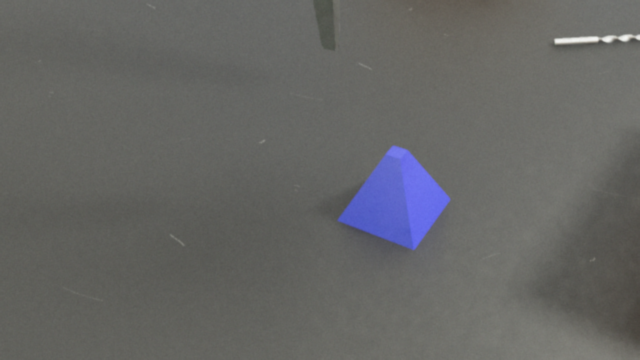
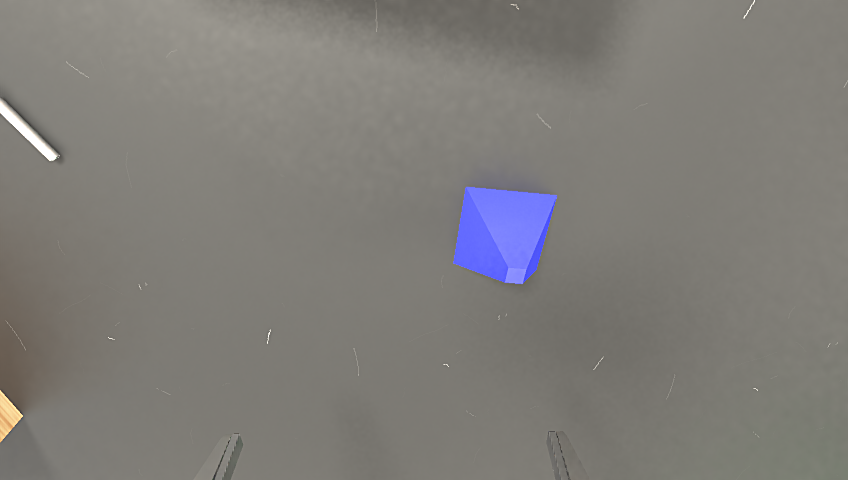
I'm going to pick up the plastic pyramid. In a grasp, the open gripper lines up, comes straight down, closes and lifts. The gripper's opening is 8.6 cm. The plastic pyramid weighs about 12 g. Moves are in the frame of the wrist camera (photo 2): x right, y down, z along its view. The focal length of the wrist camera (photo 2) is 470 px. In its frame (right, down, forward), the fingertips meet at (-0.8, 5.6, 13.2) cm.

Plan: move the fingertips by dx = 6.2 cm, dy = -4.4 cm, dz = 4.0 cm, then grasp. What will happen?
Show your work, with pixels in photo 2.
Open fingertips: (451, 271) and (686, 269)
Their height above the table: 1.6 cm
Way in: clear.
The fingers overlap it by 0.9 cm from their tips.
Width at the pads: 1.8 cm
Once gripped, the pads press on it about 25° from head-on.
Weight: about 12 g
Center of mass: (506, 242), 0.7 cm horizontally from the middle of where it's gripped
The pads can hold that.
Answer: It's held firmly, and lifts cleanly.
